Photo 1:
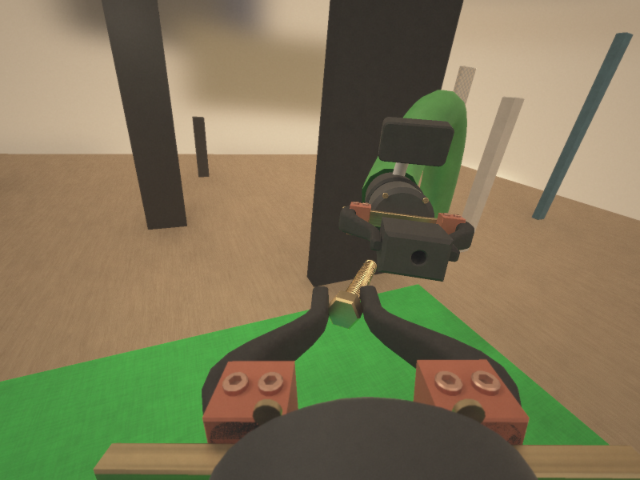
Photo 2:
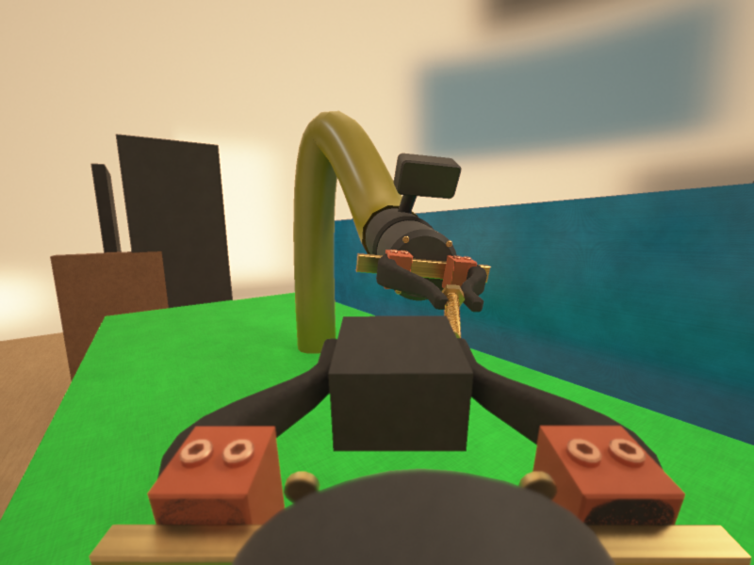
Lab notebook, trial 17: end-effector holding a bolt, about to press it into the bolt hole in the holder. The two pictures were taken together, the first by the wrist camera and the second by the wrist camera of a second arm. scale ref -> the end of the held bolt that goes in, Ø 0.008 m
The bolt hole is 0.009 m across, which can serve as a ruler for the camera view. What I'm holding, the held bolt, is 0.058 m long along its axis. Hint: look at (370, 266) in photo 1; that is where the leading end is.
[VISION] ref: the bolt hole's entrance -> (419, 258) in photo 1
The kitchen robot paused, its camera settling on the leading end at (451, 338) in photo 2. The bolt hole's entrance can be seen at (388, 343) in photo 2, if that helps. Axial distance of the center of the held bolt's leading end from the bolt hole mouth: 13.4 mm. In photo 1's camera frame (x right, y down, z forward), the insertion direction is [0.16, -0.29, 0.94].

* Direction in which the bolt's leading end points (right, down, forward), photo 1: [0.35, -0.25, 0.90]
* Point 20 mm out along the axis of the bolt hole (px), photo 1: (425, 271)
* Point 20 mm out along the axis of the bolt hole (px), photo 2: (387, 323)
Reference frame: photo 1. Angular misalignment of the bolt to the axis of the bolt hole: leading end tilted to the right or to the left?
Right
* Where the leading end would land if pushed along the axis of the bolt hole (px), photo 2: (458, 353)
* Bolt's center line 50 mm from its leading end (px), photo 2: (452, 298)
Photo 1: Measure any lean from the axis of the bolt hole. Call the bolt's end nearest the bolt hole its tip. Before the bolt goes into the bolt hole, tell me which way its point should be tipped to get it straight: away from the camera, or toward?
Toward
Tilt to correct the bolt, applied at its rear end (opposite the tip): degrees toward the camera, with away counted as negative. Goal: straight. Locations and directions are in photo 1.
-5°
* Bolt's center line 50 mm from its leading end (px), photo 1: (347, 305)
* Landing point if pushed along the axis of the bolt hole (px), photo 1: (370, 258)
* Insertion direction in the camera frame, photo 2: [-0.01, 0.31, -0.95]
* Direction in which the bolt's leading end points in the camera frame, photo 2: [-0.21, 0.31, -0.93]
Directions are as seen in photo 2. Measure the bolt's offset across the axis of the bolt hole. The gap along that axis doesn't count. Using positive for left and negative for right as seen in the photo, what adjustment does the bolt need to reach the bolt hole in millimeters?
+26.6 mm
